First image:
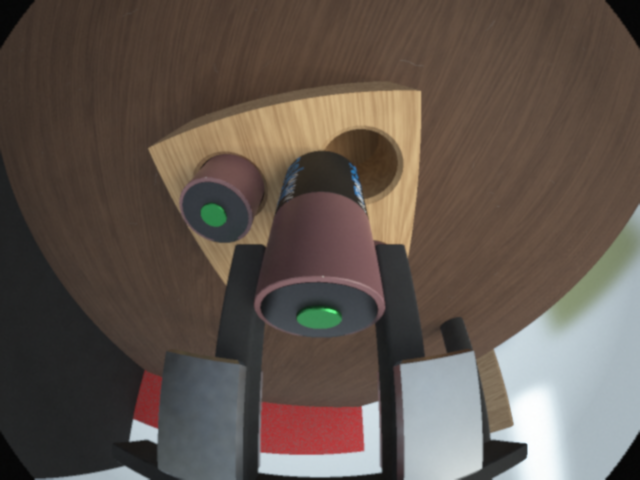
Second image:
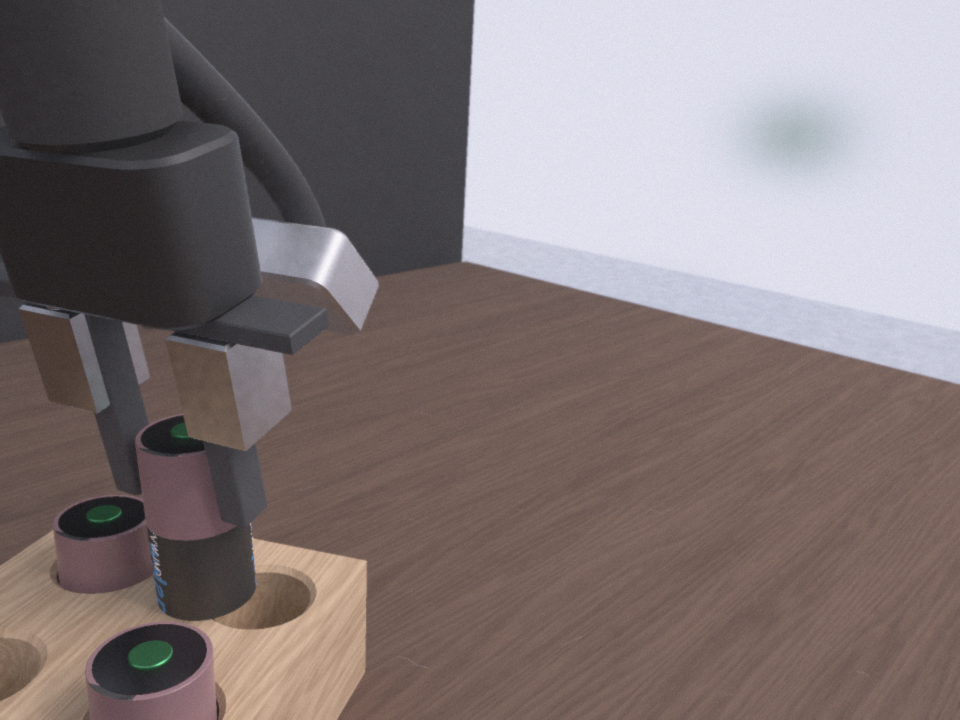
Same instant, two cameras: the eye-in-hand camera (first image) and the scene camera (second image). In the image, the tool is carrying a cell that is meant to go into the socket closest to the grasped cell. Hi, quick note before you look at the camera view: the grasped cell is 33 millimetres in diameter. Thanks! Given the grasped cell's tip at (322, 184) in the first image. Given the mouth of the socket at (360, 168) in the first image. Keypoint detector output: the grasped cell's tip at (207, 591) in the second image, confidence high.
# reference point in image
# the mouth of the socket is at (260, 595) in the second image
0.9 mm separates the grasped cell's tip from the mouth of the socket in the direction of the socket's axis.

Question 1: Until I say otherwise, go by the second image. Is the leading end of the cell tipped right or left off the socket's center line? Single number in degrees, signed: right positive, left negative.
3
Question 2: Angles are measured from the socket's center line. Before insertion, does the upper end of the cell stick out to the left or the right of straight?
left
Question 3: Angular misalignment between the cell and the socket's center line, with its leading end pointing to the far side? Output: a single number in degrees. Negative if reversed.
1
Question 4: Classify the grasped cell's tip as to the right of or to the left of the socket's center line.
left
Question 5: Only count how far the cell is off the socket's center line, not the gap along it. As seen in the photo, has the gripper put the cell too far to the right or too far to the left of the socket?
It has put it too far to the left.
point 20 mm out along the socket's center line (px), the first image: (368, 192)
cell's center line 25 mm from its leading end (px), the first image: (321, 221)
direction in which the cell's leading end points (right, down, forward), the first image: [0.02, -0.71, 0.71]
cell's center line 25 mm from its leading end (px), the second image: (200, 529)
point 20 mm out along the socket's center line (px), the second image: (258, 544)
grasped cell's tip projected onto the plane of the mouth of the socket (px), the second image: (207, 593)
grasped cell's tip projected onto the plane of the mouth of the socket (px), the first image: (322, 183)
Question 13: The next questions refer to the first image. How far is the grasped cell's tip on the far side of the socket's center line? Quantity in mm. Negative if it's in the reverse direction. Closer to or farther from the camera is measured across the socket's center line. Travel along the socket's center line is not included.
4.2
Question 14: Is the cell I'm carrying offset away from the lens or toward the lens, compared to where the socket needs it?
It's offset away from the lens.
